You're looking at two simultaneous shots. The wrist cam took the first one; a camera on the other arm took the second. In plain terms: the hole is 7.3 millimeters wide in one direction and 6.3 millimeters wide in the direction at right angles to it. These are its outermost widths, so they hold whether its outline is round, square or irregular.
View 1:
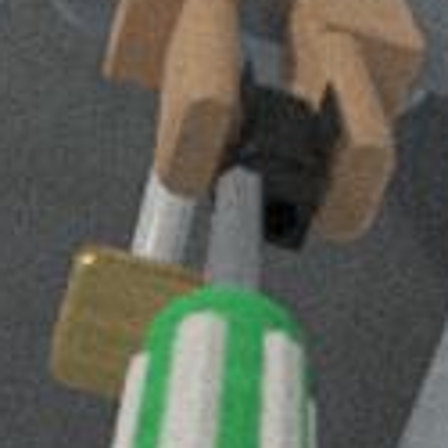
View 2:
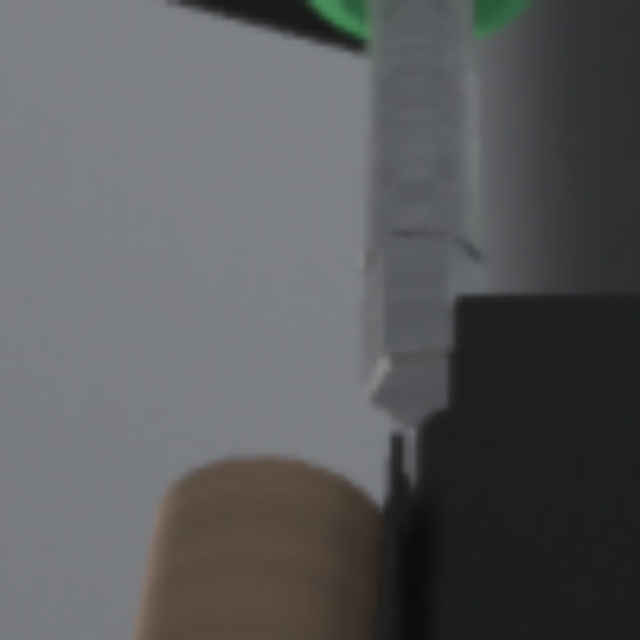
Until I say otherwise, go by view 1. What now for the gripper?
Tilt the held piece's rear end 3° right, pivoting on its tip. Twist it 6° counterclockwise, as seen from its rear end. Move the held piece 5.4 mm right and 6.0 mm farther from the camera. Then guide it straight in.
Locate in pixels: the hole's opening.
[278, 218]
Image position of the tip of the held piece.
[240, 186]
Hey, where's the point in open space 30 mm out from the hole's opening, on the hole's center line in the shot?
[288, 325]
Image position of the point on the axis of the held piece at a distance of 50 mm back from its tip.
[222, 383]
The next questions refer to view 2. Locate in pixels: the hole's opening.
[557, 356]
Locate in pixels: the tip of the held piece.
[424, 394]
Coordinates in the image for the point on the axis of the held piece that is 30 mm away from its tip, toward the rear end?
[421, 66]
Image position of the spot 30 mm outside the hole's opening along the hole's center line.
[557, 37]
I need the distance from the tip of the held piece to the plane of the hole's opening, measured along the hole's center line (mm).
0.5 mm
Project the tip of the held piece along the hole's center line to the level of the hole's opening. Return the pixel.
[424, 401]
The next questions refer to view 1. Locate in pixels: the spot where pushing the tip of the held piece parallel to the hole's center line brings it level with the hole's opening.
[240, 185]
